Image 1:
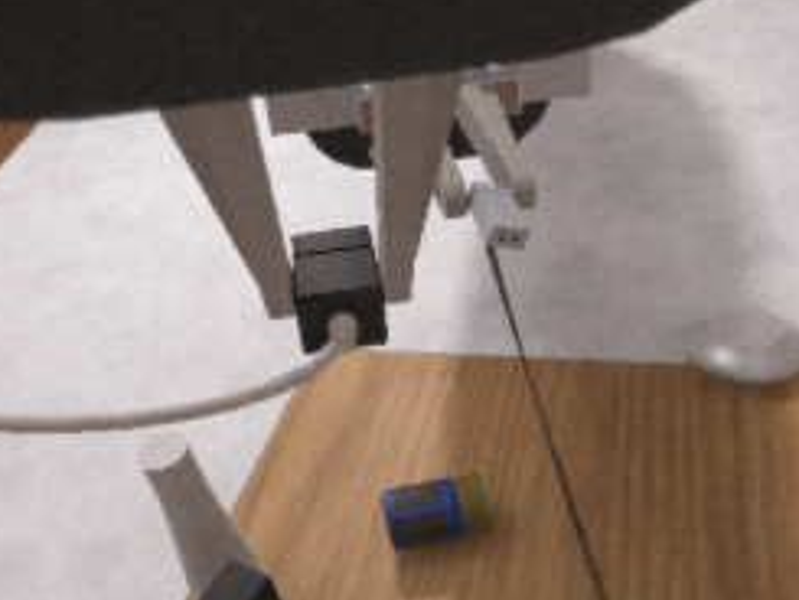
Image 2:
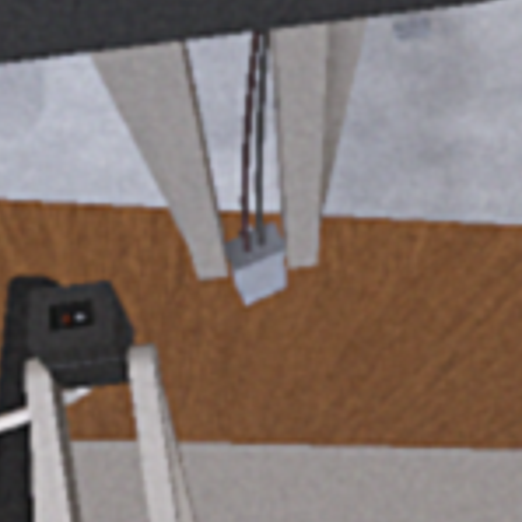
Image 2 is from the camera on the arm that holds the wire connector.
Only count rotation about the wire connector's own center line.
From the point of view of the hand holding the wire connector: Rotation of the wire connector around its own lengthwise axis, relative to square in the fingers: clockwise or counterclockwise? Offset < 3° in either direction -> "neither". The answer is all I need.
counterclockwise
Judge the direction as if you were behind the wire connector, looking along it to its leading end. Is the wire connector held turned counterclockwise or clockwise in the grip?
counterclockwise
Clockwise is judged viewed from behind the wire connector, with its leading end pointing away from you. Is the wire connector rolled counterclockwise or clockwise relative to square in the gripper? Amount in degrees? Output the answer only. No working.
18° counterclockwise
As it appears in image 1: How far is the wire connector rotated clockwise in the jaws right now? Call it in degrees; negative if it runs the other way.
18
